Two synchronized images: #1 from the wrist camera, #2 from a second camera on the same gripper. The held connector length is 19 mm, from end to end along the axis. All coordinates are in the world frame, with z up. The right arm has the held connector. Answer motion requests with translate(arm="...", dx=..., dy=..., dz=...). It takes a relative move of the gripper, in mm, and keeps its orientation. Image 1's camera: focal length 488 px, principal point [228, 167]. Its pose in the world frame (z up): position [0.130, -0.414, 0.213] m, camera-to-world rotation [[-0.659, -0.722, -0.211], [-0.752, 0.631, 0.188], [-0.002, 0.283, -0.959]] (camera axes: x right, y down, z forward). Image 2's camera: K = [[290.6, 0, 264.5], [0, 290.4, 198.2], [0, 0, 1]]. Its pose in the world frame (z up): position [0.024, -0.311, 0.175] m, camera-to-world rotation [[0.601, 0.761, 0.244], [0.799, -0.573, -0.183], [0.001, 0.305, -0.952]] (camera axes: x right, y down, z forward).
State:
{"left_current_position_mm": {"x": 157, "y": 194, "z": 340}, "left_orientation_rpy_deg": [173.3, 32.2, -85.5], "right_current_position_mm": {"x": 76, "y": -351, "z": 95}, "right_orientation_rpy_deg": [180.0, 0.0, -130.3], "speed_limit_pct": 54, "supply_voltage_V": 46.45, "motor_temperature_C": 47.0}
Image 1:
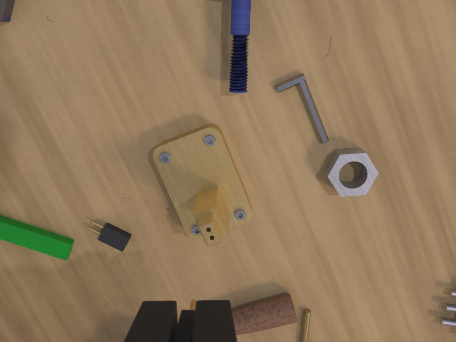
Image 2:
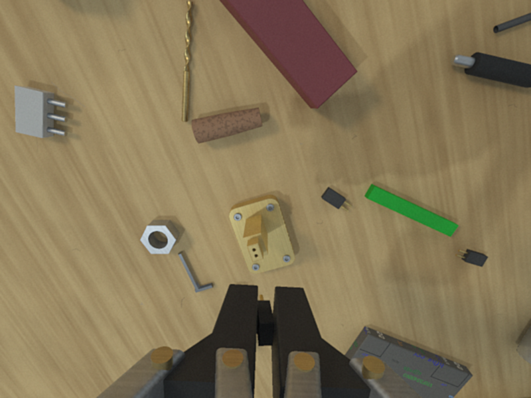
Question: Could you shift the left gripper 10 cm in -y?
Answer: translate(arm="left", dx=0, dy=-100, dz=0)
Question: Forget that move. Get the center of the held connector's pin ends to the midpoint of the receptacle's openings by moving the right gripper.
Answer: translate(arm="right", dx=1, dy=-5, dz=-43)
